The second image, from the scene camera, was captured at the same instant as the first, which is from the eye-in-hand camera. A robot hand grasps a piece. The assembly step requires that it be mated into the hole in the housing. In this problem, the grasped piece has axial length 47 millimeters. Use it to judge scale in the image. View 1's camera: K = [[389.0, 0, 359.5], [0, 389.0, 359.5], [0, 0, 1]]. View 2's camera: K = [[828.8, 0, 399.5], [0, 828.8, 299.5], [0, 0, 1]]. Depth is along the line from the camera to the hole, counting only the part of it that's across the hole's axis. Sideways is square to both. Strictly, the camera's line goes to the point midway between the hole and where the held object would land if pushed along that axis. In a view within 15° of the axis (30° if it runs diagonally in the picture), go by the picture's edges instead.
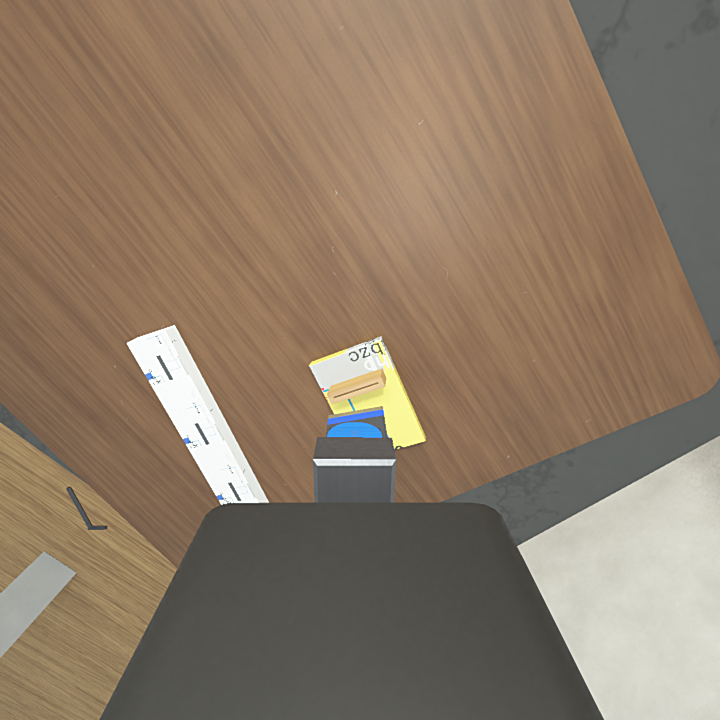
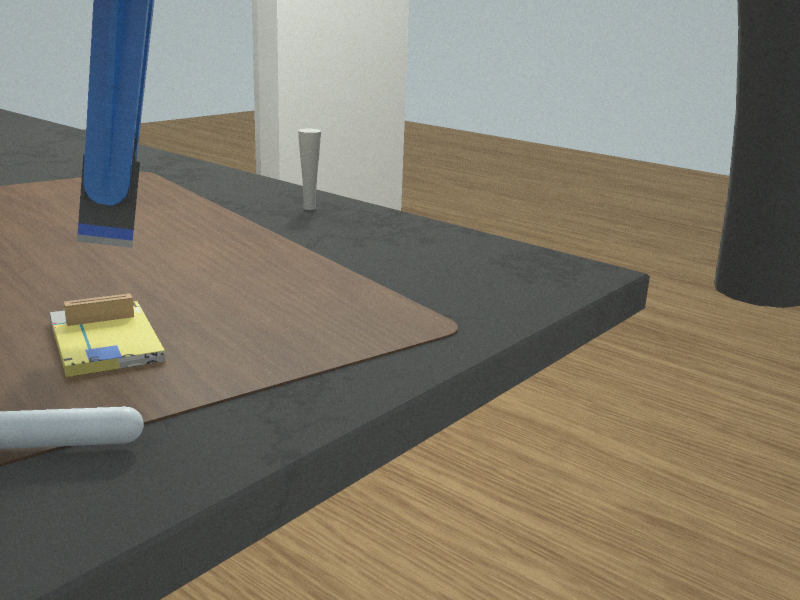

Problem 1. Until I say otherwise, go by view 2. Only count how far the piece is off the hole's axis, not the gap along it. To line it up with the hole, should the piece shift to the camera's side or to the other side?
the camera's side
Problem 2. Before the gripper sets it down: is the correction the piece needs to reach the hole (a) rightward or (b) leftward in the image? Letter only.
b
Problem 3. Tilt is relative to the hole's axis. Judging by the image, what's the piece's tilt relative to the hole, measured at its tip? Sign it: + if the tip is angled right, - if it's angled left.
-9.4°
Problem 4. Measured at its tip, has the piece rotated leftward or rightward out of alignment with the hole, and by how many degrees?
Leftward, 9.4°
